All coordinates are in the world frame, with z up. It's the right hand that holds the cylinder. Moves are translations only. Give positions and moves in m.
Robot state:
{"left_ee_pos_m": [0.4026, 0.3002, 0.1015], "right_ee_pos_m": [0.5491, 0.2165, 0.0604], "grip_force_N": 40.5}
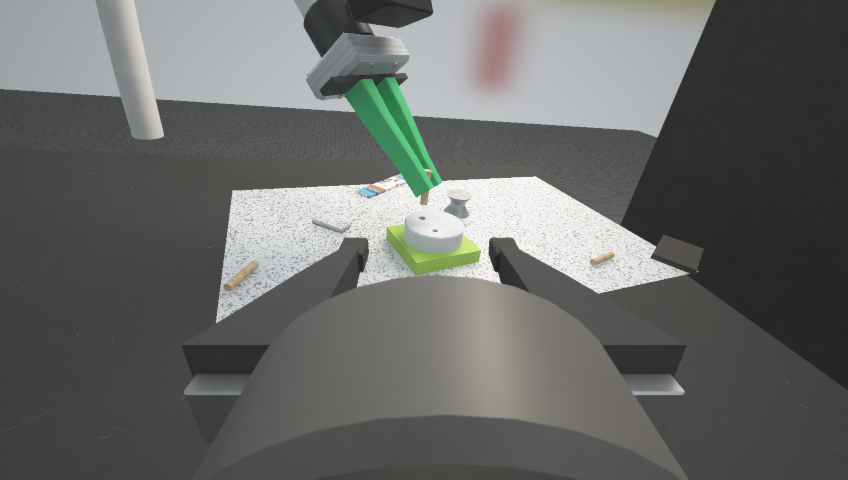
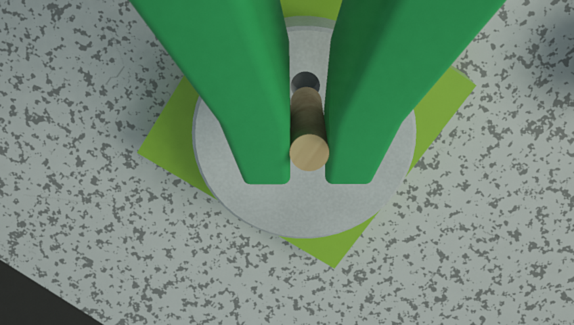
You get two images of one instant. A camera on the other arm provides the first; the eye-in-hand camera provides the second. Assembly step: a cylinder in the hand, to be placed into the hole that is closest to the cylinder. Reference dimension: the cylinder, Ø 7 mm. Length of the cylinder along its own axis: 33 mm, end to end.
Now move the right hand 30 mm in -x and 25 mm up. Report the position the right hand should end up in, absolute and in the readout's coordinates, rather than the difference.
[0.5191, 0.2165, 0.0854]
